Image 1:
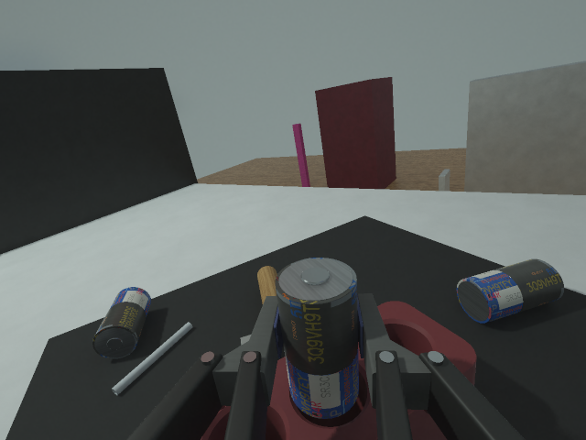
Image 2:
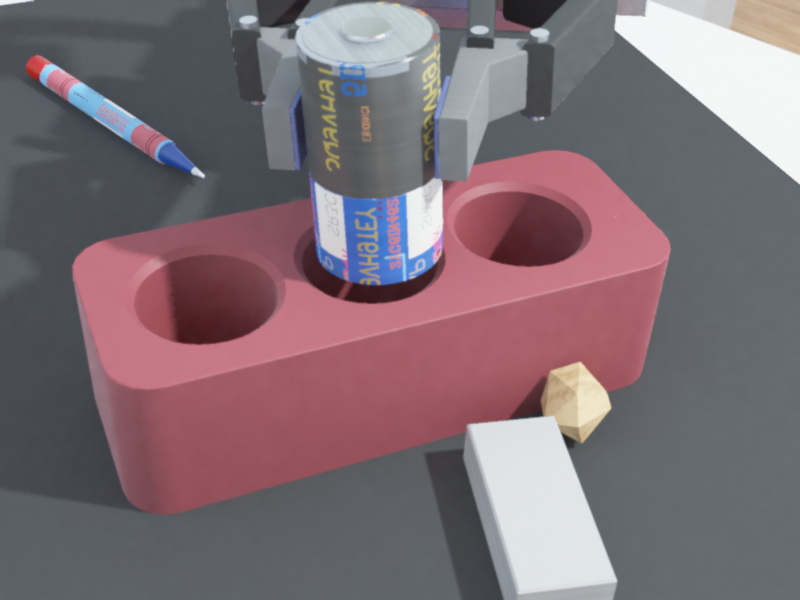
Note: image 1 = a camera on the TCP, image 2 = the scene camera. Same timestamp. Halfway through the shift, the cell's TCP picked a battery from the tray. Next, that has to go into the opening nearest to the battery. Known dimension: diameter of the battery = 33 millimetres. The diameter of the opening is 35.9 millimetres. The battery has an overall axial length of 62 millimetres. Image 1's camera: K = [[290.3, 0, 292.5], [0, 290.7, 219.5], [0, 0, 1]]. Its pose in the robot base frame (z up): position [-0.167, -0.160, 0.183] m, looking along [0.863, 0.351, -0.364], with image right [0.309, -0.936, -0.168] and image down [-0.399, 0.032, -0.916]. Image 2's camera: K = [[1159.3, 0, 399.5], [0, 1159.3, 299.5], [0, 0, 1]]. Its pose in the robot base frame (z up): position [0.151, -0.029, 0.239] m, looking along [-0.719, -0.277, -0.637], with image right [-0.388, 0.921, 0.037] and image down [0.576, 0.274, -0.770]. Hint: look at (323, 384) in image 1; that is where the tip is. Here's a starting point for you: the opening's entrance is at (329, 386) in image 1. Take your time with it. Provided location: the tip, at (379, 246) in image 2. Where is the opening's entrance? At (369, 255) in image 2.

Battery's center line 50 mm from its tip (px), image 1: (317, 299)
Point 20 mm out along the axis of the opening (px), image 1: (323, 355)
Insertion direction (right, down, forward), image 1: [0.17, 0.92, 0.36]
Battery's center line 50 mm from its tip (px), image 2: (369, 75)
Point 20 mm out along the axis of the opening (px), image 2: (371, 192)
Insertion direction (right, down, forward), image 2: [-0.04, 0.77, 0.64]
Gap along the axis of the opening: 2.4 mm
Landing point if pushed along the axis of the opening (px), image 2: (379, 254)
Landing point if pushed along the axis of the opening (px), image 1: (324, 388)
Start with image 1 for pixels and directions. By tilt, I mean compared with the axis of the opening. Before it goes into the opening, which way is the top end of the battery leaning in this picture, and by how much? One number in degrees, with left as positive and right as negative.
-4°
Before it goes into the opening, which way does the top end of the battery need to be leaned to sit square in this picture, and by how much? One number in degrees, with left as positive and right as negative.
4°
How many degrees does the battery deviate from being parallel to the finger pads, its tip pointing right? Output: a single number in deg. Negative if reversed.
0
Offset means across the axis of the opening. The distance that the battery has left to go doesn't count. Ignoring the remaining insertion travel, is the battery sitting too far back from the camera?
No.
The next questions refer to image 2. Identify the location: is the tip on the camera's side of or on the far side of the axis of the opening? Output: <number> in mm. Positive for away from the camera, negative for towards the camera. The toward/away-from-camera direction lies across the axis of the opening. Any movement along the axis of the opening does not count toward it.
0.7
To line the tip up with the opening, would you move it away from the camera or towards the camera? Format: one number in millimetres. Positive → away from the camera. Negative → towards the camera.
-0.7
